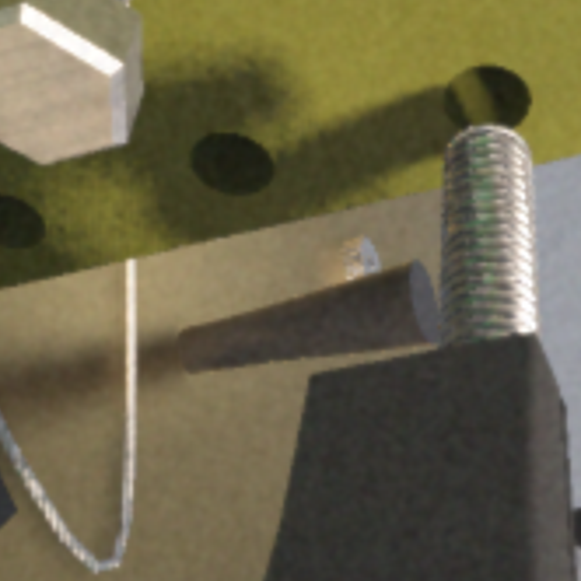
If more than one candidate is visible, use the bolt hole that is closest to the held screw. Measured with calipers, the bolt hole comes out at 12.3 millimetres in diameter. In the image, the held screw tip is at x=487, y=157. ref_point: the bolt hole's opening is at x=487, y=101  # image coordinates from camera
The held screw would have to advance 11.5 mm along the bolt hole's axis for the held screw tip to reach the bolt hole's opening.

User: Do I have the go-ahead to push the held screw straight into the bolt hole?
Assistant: Yes. It's lined up and straight, so guide it straight in.
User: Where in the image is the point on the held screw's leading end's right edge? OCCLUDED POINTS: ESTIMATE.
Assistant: x=530, y=156
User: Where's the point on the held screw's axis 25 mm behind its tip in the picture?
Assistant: x=488, y=299
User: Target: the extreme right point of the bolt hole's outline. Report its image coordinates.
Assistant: x=531, y=101
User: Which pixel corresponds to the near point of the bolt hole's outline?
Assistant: x=486, y=64
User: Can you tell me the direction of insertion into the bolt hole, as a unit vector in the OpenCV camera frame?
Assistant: [-0.01, -0.77, 0.63]
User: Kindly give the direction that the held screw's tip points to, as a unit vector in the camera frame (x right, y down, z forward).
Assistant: [-0.01, -0.77, 0.64]
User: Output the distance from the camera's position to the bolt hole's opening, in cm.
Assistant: 15.1 cm
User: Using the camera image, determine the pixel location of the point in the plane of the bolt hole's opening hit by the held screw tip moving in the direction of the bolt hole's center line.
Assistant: x=486, y=101
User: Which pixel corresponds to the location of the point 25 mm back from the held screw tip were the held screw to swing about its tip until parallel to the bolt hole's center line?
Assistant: x=489, y=299
